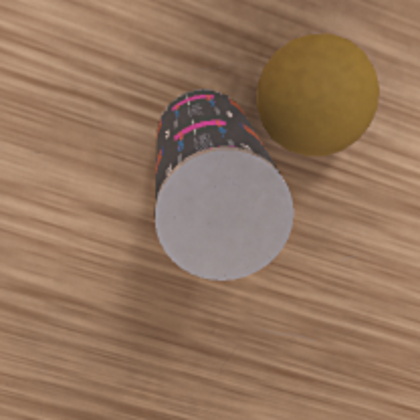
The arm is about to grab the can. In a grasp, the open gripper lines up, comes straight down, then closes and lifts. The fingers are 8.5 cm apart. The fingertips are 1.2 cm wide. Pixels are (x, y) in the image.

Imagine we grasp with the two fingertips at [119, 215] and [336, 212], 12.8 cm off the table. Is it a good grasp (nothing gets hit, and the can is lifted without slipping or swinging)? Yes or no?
Yes
